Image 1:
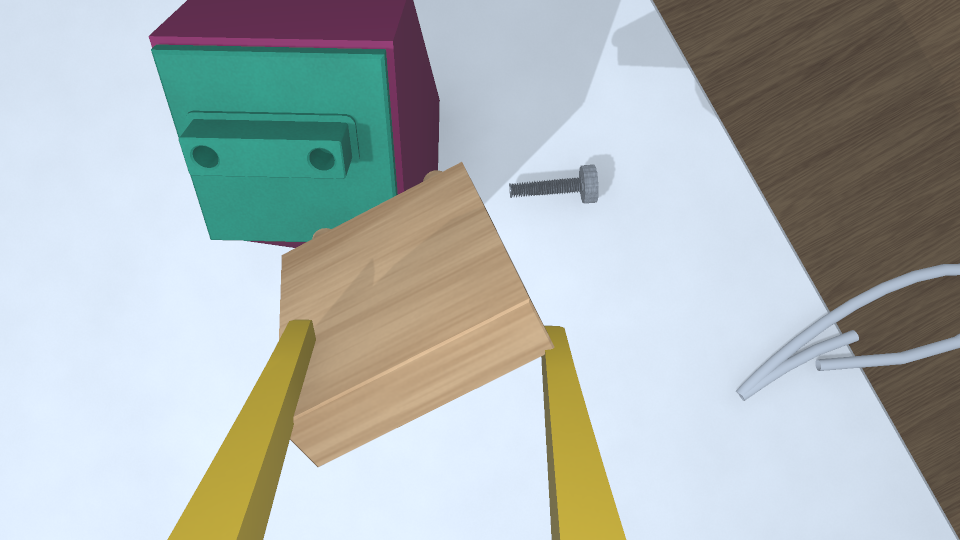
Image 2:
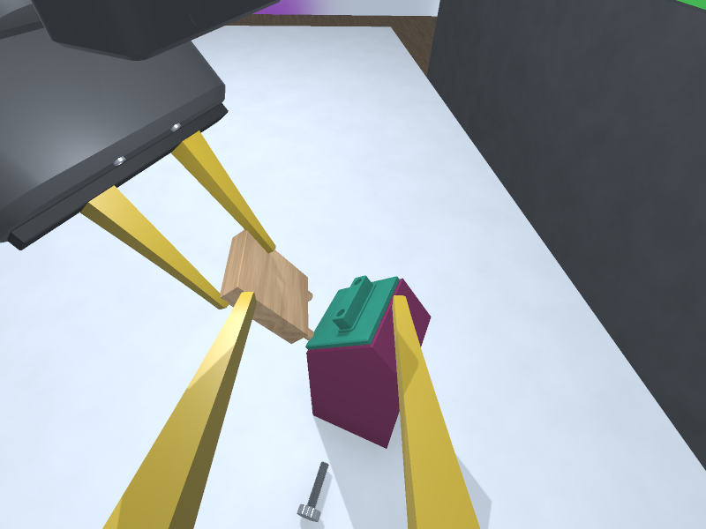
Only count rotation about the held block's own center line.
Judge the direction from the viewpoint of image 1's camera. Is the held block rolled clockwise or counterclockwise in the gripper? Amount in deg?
counterclockwise, 25°
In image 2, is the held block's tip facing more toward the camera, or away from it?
away
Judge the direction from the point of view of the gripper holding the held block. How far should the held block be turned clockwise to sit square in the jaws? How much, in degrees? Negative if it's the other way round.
+25
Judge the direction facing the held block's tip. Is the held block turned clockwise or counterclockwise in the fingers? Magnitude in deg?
clockwise, 25°
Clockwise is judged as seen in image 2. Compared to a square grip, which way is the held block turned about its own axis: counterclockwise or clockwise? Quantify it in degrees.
counterclockwise, 25°
